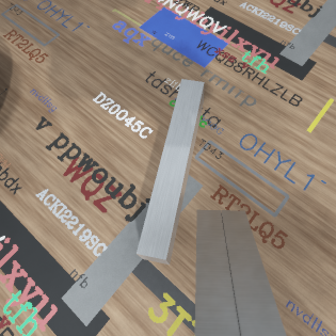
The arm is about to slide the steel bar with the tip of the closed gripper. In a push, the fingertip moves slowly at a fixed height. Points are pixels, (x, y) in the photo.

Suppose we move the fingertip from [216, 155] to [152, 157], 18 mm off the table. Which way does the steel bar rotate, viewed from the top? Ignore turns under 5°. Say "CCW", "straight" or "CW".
CCW
